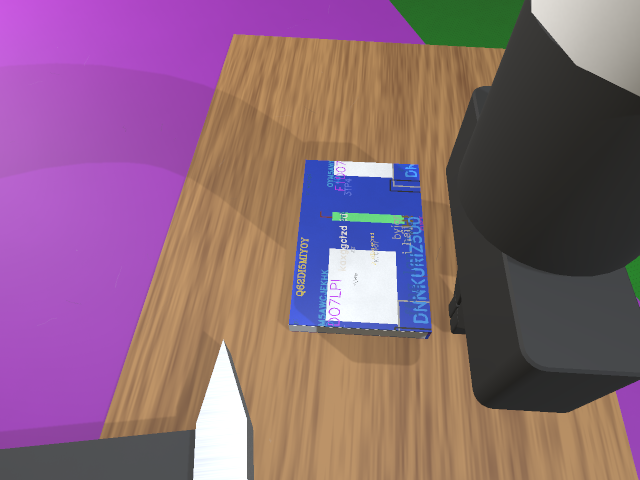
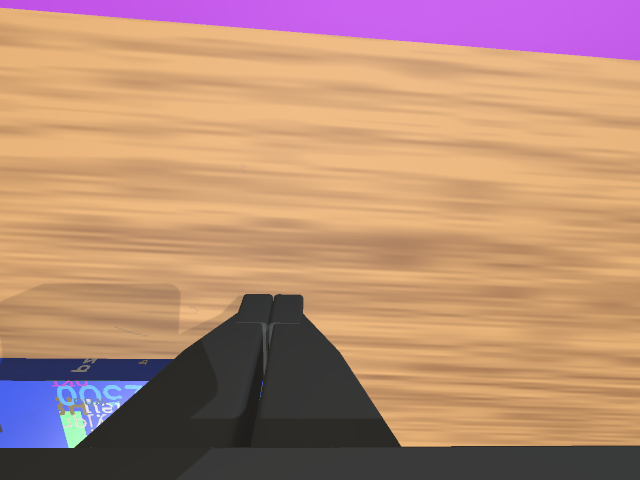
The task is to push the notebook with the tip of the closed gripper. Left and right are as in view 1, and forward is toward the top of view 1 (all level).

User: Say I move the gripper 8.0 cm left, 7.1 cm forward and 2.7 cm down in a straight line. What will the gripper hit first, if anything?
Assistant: The notebook
